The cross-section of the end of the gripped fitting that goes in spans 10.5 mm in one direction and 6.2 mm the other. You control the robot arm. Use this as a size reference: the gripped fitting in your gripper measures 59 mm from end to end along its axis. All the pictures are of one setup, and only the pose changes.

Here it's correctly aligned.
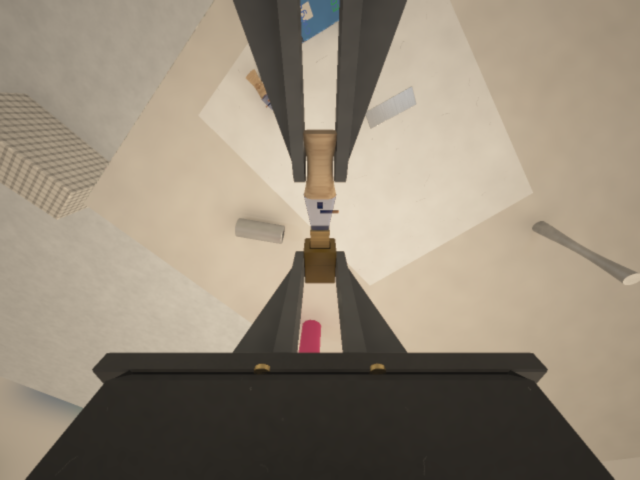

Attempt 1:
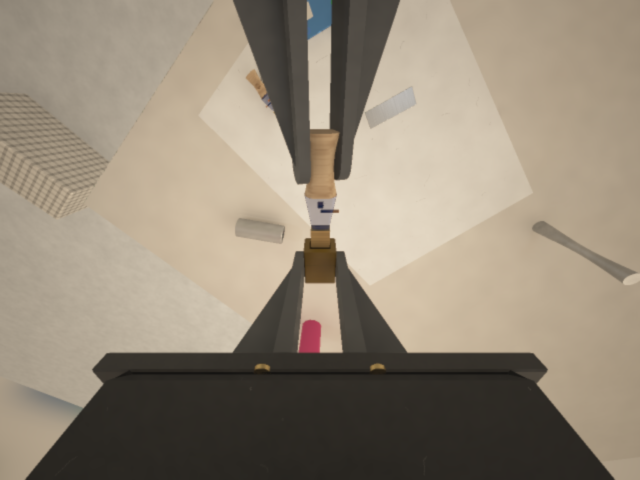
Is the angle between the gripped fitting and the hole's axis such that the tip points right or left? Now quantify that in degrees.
0°
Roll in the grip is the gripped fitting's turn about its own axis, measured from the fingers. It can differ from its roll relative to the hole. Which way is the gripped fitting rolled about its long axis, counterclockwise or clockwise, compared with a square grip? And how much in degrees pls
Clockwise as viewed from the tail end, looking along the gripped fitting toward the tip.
clockwise, 17°
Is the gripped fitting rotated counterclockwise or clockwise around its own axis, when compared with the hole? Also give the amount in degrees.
0°
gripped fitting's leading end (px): [320, 244]
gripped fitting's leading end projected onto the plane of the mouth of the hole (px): [320, 244]
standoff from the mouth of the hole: 0.2 mm

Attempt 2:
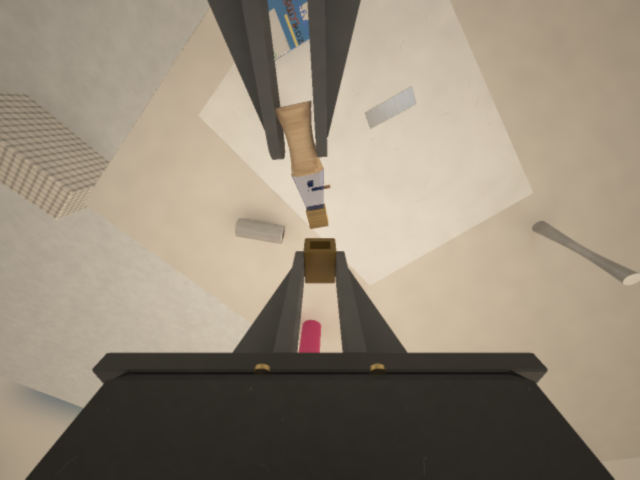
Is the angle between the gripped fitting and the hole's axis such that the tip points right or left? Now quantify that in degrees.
right, 11°
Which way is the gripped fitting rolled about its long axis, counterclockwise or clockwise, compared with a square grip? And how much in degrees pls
0°
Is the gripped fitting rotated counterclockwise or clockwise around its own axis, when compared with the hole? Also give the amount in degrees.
0°
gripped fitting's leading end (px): [319, 225]
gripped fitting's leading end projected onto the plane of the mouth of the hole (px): [319, 240]
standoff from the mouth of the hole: 10.5 mm

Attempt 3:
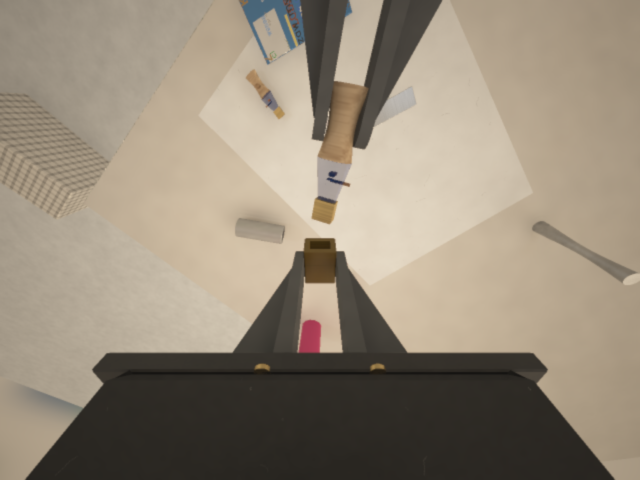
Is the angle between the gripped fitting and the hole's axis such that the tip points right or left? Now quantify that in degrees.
left, 10°
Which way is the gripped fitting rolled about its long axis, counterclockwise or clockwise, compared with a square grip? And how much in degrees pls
clockwise, 20°
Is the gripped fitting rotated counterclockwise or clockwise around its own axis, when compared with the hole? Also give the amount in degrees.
clockwise, 20°
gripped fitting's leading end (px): [322, 219]
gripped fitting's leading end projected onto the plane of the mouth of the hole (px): [322, 245]
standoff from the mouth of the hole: 16.9 mm

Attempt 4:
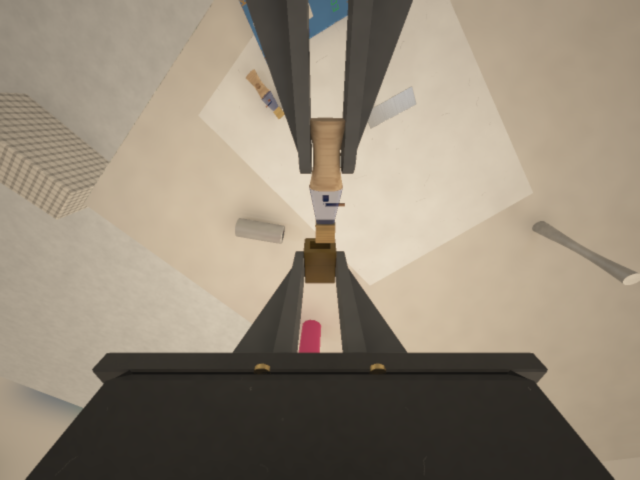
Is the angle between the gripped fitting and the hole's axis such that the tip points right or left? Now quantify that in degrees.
0°
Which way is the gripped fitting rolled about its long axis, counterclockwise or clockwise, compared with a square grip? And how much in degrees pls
0°
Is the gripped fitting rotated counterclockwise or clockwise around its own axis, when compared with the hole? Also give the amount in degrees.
0°
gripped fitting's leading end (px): [324, 239]
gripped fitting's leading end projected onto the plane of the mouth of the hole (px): [324, 246]
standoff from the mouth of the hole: 4.8 mm

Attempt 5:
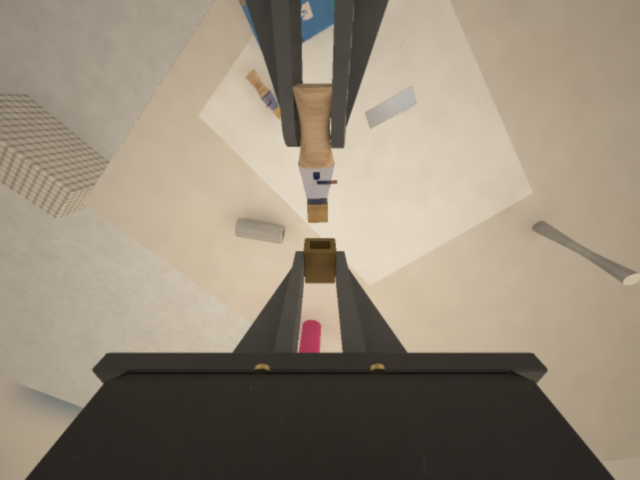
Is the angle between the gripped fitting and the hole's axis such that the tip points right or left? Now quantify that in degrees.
right, 1°
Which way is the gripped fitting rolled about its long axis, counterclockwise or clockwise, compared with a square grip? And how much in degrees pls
counterclockwise, 11°
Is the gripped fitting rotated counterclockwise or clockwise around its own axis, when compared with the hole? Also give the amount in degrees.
counterclockwise, 2°
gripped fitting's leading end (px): [317, 219]
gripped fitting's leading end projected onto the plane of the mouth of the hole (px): [317, 243]
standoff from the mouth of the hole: 16.1 mm

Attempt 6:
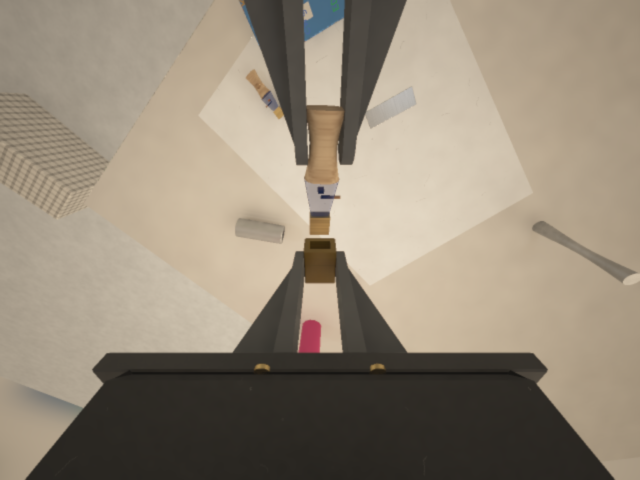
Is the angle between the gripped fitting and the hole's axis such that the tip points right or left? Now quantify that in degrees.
left, 2°
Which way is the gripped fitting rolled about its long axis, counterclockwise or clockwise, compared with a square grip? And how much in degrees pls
0°
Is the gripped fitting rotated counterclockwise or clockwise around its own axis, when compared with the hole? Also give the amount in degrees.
counterclockwise, 2°
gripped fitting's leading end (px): [319, 231]
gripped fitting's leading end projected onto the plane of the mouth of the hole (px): [319, 245]
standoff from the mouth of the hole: 9.2 mm

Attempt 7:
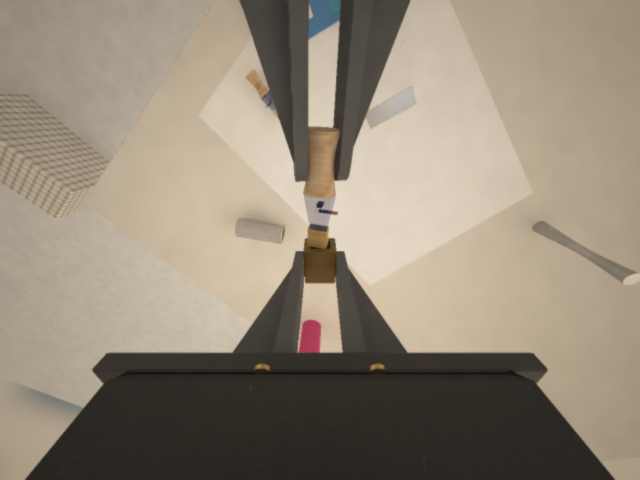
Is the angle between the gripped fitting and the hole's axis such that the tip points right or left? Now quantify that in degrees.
left, 2°
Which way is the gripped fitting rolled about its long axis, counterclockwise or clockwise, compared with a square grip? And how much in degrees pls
clockwise, 25°
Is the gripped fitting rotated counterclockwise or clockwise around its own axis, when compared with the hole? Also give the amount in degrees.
clockwise, 15°
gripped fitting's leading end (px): [317, 244]
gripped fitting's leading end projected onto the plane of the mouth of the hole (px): [317, 246]
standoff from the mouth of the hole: 1.3 mm
